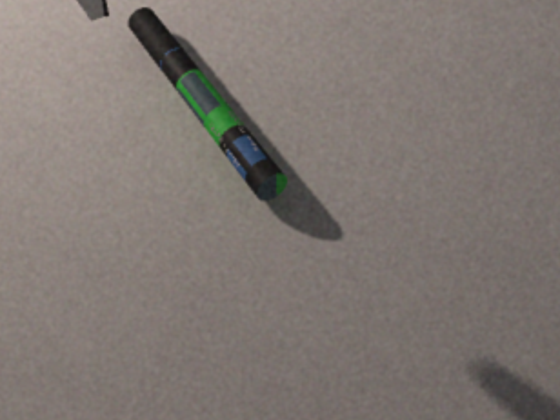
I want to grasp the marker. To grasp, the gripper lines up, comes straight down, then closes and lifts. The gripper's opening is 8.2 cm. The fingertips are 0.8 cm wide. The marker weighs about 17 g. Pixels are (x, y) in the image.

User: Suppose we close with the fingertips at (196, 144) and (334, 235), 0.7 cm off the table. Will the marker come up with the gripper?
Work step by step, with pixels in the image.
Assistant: Way in: clear.
The fingers overlap it by 0.9 cm from their tips.
They meet a corner or a slope.
That's too steep for friction to hold.
Answer: No
